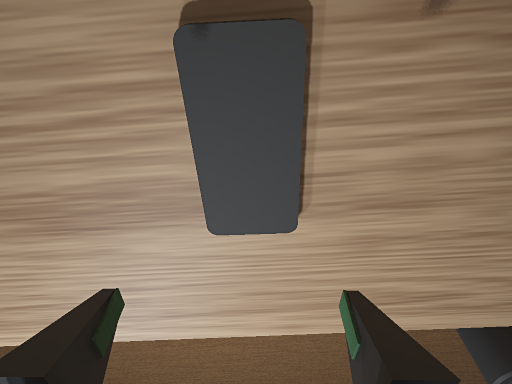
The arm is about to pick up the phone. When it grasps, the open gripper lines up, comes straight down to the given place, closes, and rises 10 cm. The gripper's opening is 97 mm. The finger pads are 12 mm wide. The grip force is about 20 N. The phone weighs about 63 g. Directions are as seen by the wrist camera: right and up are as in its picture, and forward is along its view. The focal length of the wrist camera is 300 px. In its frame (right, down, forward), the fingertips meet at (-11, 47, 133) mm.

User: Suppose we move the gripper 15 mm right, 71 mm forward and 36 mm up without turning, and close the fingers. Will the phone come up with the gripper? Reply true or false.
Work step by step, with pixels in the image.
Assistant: Open fingertips: (191, 207) and (333, 208)
Their height above the table: 14 mm
Way in: clear.
Between the pads: nothing. They close 6 mm short of it.
Answer: false
